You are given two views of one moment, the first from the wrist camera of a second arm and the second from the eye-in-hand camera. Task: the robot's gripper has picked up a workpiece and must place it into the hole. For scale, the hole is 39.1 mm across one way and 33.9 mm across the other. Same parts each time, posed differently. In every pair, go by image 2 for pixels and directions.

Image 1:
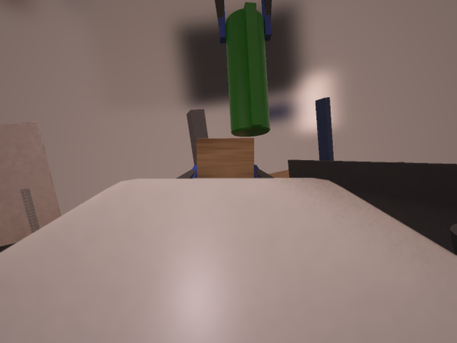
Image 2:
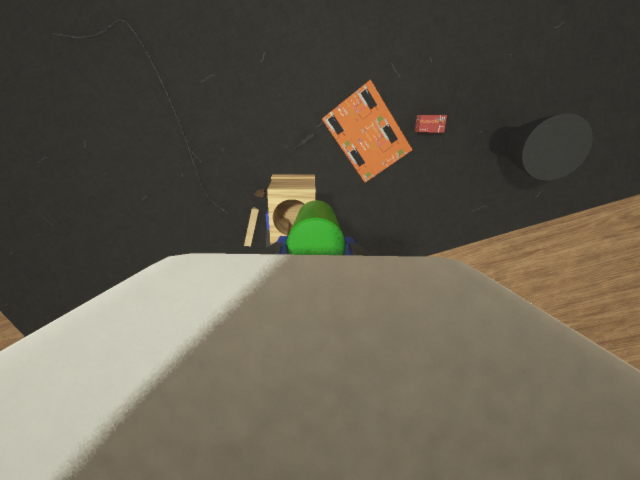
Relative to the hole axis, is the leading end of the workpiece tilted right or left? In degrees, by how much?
Right, 3°
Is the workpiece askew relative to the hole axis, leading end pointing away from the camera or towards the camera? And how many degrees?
Away, 9°
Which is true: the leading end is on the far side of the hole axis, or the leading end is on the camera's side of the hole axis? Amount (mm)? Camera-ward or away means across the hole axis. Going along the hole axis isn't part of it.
Camera's side, 1.0 mm

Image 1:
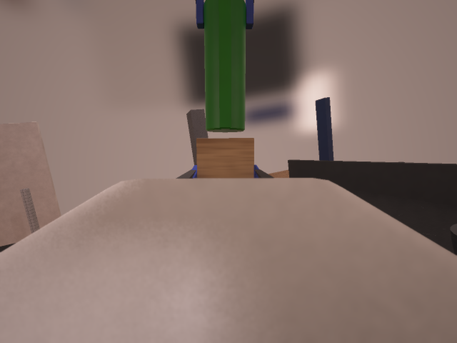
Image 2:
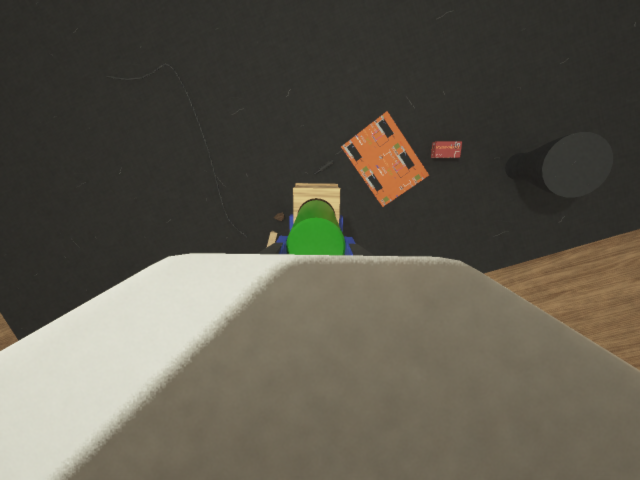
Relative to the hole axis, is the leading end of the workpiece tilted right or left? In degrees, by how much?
0°
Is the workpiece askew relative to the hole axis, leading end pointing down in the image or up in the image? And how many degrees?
0°
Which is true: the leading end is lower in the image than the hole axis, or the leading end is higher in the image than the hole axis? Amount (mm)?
0.0 mm
